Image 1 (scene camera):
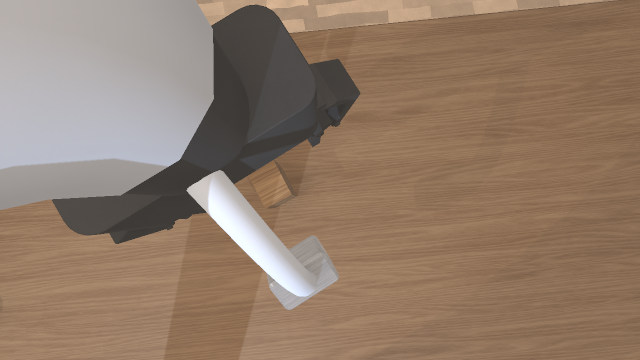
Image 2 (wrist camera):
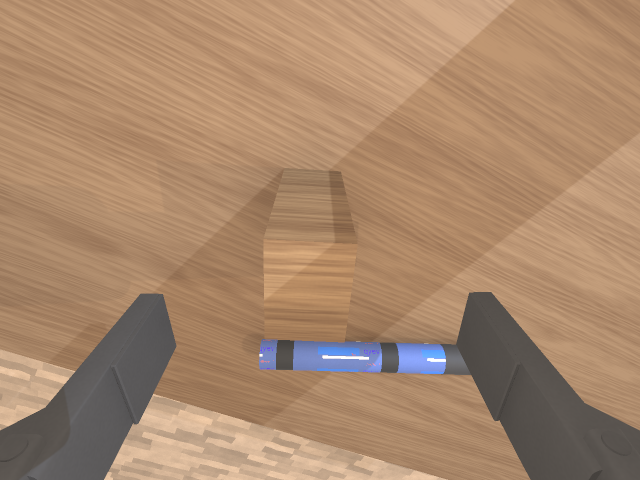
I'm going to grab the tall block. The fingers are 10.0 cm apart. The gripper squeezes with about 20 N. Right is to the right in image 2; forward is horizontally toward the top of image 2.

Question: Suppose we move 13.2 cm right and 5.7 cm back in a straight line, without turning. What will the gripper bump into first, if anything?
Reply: Nothing
